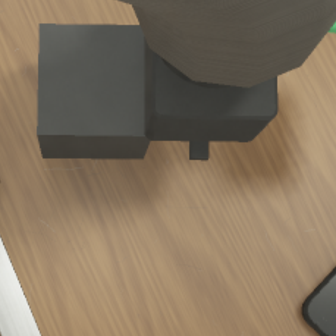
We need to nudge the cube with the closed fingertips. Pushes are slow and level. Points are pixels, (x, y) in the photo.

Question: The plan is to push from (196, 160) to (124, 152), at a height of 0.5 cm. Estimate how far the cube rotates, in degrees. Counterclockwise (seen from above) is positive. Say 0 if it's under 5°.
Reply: -17
